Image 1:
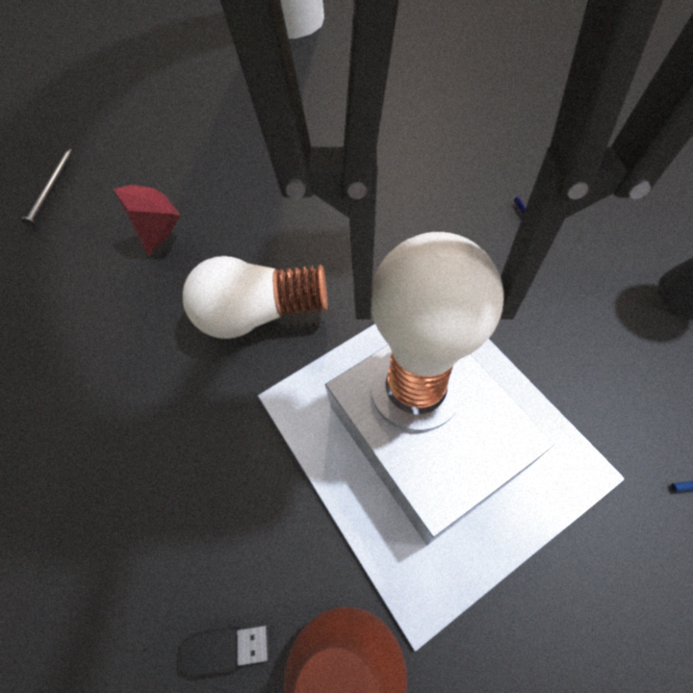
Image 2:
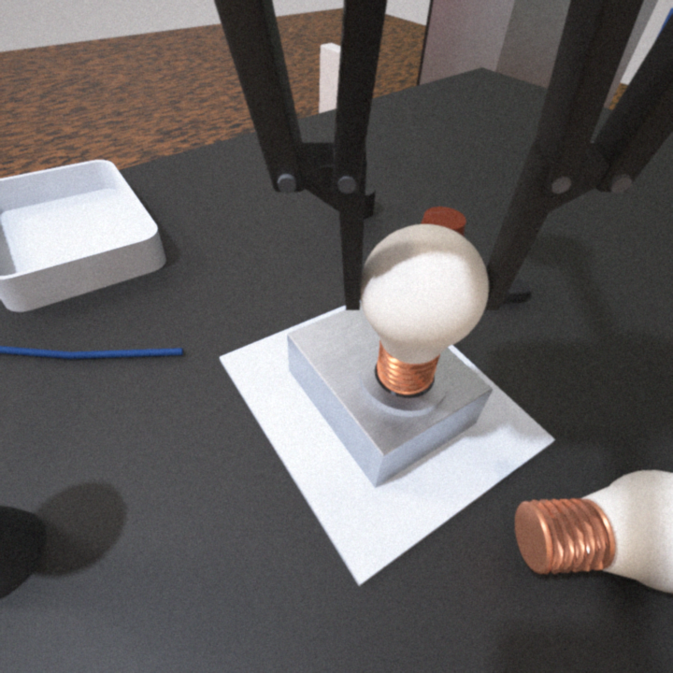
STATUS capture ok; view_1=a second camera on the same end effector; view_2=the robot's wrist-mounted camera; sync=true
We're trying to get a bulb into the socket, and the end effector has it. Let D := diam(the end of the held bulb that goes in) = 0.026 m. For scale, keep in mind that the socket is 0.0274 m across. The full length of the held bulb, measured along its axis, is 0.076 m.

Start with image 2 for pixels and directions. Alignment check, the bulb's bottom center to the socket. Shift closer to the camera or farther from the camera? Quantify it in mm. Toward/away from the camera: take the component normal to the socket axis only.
0.0 mm
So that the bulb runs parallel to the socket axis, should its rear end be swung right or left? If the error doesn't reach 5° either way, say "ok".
ok
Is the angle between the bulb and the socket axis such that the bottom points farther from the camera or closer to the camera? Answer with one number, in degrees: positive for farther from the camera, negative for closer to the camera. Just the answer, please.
8
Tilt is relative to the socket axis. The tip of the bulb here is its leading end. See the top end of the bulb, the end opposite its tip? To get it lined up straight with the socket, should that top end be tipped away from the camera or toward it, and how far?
Away from the camera, 8 degrees.
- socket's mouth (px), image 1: (416,384)
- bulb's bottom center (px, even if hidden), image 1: (417,383)
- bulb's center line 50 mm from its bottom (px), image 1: (433,307)
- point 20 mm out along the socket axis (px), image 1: (419,364)
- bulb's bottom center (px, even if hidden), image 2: (405,370)
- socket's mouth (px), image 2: (404,373)
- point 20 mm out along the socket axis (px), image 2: (412,343)
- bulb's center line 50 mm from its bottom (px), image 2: (420,296)
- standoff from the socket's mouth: 1.8 mm
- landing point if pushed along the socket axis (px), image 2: (404,373)
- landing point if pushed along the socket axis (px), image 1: (416,384)
